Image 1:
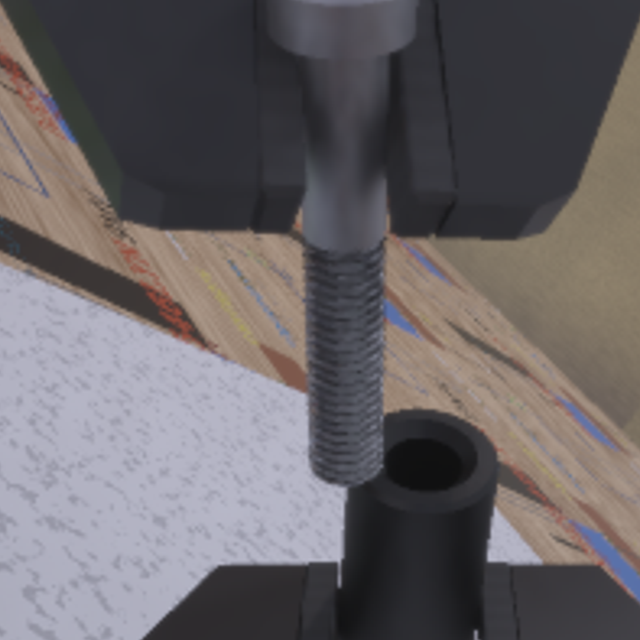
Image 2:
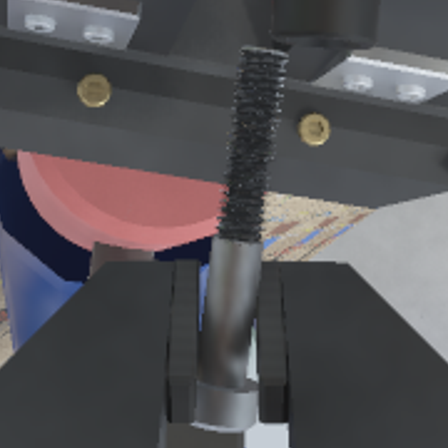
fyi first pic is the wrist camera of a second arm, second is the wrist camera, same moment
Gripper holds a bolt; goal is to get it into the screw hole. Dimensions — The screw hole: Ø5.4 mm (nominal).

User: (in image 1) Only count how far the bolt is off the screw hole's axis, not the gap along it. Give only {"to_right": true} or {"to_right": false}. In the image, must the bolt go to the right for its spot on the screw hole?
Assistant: {"to_right": true}
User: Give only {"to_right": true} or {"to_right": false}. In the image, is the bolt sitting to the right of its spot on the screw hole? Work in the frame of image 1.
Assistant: {"to_right": false}
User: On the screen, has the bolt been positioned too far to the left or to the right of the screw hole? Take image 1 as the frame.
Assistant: It has been positioned too far to the left.
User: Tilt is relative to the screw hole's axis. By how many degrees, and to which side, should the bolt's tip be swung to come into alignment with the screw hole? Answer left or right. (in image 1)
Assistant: 3 degrees, left
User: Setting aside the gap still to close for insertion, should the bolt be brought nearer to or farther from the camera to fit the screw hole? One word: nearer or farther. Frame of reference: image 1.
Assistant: farther
